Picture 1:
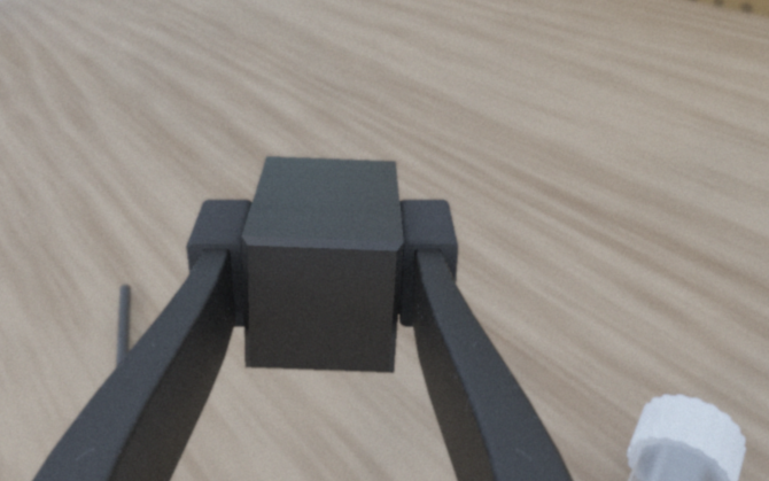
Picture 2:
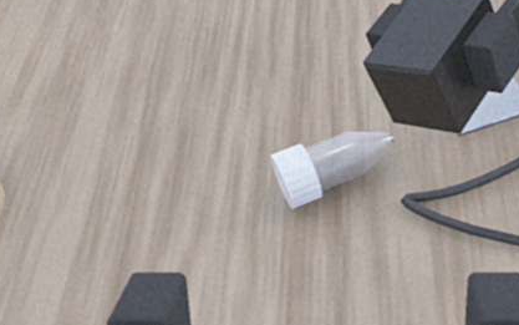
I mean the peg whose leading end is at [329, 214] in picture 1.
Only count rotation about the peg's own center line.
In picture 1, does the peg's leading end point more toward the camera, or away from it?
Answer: Away
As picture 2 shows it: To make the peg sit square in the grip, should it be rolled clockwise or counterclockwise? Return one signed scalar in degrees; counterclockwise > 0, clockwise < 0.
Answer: -2.3
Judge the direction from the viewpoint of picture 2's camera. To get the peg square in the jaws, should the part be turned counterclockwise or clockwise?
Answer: Clockwise
